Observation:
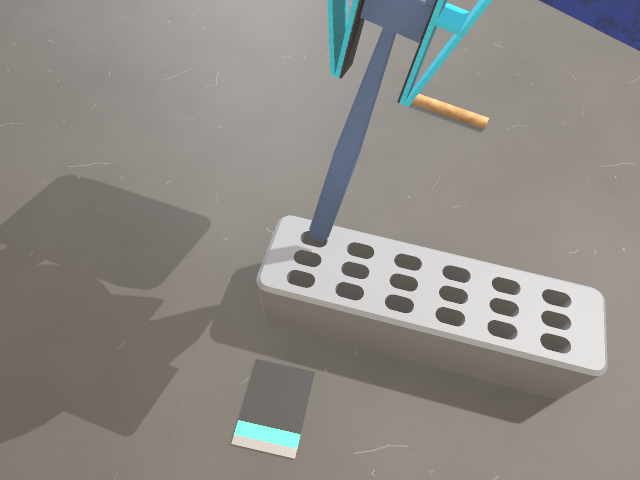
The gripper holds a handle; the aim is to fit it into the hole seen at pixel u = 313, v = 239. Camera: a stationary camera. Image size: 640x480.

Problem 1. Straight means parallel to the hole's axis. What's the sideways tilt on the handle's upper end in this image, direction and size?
Right, 12°
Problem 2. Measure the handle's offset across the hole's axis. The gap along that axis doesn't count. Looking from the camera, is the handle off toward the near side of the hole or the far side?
Near side
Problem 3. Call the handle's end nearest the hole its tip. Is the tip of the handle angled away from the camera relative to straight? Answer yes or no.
no
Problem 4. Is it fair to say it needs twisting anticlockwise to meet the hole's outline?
Yes
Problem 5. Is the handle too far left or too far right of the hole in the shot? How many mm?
Right, 1.4 mm
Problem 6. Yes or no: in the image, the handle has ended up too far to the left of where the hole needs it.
No
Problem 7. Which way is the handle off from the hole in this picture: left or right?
right
